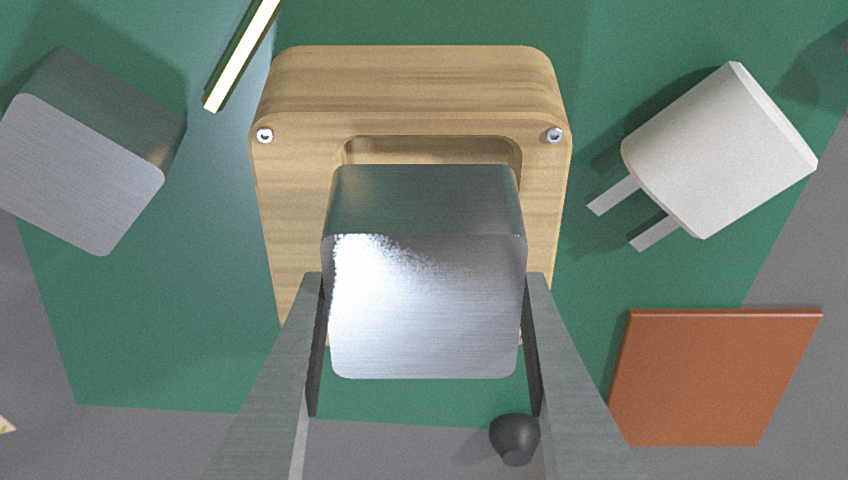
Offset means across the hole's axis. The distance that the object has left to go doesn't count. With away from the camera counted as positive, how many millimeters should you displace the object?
8 mm
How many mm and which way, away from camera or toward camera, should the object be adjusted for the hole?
8 mm away from the camera.
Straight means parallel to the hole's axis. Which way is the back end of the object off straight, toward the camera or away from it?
Toward the camera, by 3°.
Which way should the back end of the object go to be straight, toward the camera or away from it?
Away from the camera, by 3°.
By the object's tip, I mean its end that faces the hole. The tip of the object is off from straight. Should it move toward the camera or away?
toward
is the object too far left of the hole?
yes
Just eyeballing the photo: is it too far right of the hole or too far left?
It's too far left.
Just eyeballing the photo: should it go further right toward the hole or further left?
It should go further right.
